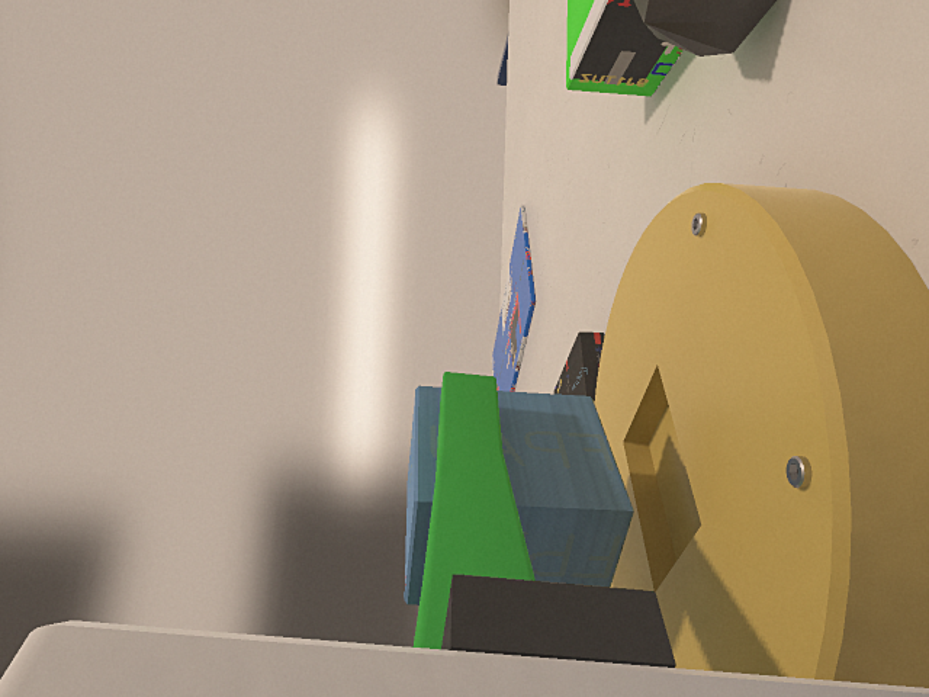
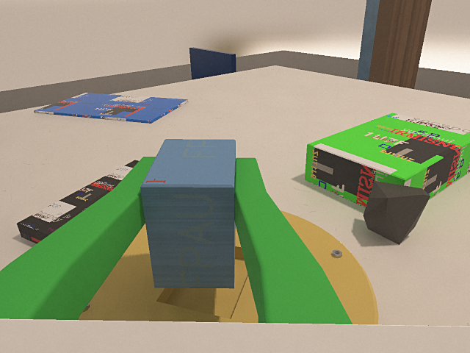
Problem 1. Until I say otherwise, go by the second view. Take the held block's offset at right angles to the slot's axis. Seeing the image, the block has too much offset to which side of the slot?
The left

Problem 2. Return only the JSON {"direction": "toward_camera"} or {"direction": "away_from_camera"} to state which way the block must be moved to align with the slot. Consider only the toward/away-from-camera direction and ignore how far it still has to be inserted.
{"direction": "away_from_camera"}

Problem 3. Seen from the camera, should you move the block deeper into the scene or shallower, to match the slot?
Deeper

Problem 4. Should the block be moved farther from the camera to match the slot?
Yes

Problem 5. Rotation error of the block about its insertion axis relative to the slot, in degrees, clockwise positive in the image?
-17

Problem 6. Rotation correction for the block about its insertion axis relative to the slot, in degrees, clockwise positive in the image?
+17
